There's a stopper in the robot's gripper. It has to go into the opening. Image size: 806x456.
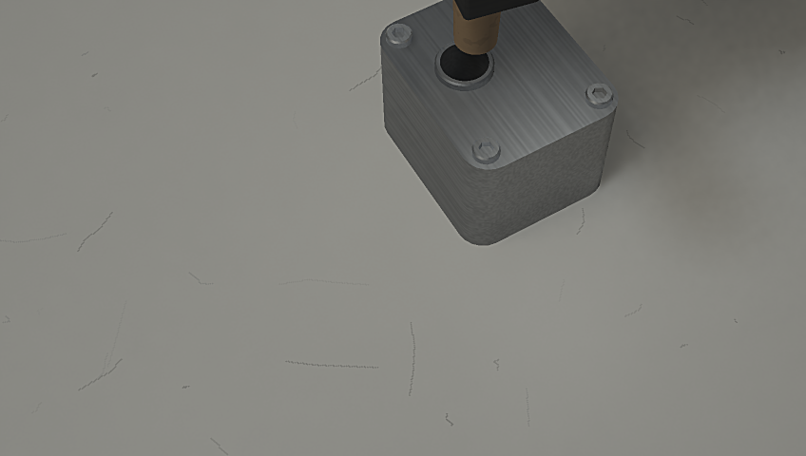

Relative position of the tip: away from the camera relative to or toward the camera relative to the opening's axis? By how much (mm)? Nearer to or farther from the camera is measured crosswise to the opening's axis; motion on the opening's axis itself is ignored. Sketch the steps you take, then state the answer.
Tip at [475, 37], opening at [464, 61]
Gap along the axis ≈ 5.9 mm
Pushed straight in, it lands at [474, 53]
Its miss has a component of 8.7 px away from the camera
Scale that way ≈ 3.08 px/mm
Offset = 8.7 / 3.08 = 2.8 mm
=> away, 2.8 mm
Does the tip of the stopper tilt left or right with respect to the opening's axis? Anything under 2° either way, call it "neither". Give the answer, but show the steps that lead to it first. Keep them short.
Tip at [475, 37]
10 mm back along its center line: [477, 9]
If it were straight, that would be at [477, 9]
The difference has a component of 0.0 px right
At about 4.19 px/mm, that's 0.0 / 4.19 = 0.0 mm
Its tail end leans asin(0.0 / 10) = 0° that way
=> neither
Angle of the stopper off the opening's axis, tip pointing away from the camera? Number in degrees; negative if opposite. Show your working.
Tip at [475, 37]
10 mm back along its center line: [477, 9]
If it were straight, that would be at [477, 9]
The difference has a component of 0.0 px toward the camera
At about 3.13 px/mm, that's 0.0 / 3.13 = 0.0 mm
Its tail end leans asin(0.0 / 10) = 0° that way
=> 0
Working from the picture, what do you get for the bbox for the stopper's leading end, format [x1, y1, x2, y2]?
[453, 21, 497, 54]
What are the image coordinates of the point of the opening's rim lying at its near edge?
[463, 81]
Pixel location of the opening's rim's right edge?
[489, 62]
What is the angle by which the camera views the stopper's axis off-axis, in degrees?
41°
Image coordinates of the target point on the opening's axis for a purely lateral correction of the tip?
[465, 46]
